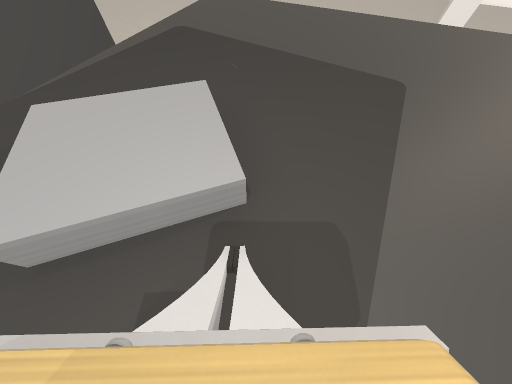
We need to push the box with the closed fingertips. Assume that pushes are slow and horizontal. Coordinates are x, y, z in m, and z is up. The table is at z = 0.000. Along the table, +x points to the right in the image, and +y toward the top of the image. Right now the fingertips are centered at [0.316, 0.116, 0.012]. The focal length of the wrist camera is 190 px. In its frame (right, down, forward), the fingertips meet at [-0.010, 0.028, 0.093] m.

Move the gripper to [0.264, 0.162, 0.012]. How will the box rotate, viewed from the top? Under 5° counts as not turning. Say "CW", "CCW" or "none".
none

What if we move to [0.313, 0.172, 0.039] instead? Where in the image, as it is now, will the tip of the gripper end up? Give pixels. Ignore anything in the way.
[232, 127]

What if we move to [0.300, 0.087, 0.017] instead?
[188, 318]
